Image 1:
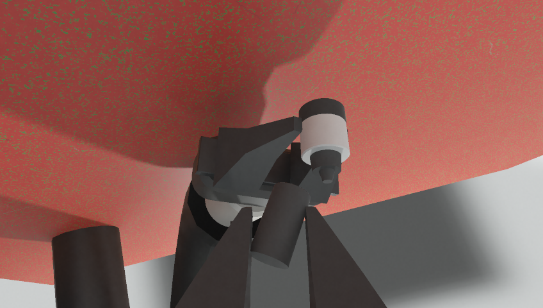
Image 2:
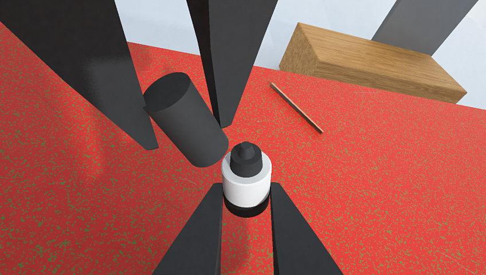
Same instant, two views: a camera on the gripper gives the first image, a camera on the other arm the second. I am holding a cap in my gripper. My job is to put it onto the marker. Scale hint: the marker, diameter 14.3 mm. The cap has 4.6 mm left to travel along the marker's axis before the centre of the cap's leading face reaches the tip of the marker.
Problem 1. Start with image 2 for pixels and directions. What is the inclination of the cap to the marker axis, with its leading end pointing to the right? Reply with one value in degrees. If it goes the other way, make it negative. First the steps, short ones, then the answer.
Leading end at (208, 149)
30 mm back along its center line: (166, 92)
If it were straight, that would be at (199, 81)
The difference has a component of 33.4 px to the left
At about 3.3 px/mm, that's 33.4 / 3.3 = 10.1 mm
Its back end leans asin(10.1 / 30) = 20° that way, so its leading end points to the right
Answer: 20
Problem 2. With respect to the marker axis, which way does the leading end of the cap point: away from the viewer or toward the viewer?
Away
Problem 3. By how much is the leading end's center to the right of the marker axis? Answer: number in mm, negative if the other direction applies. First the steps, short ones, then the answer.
Leading end at (208, 149), marker at (246, 145)
Gap along the axis ≈ 4.6 mm
Pushed straight on, it lands at (209, 157)
Its miss has a component of 37.3 px to the left
Scale that way ≈ 2.52 px/mm
Offset = 37.3 / 2.52 = 14.8 mm
Answer: -14.8
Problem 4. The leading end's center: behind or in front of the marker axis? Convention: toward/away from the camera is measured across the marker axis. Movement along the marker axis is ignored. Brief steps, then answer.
Image 2: leading end at (208, 149), marker at (246, 145)
Image 1: leading end at (292, 192), marker at (327, 181)
Let g be the gap along the axis, d the offset away from image 2's camera, and s the offset to the right in image 2
s ≈ -14.8 mm
In image 2 it looks -1.4 mm out along the axis: 0.7 g + 0.71 d + 0.06 s = -1.4
In image 1 it looks 3.4 mm out along the axis: 0.92 g - 0.33 d + 0.18 s = 3.4
Solving: g = 4.7 mm, d = -5.3 mm
Answer: In front
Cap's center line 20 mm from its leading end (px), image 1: (276, 235)
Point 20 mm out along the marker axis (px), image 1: (331, 226)
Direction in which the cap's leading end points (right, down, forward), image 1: [0.34, -0.82, 0.47]
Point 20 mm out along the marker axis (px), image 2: (245, 105)
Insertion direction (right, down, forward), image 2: [0.01, 0.72, 0.69]
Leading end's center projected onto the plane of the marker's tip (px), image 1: (291, 182)
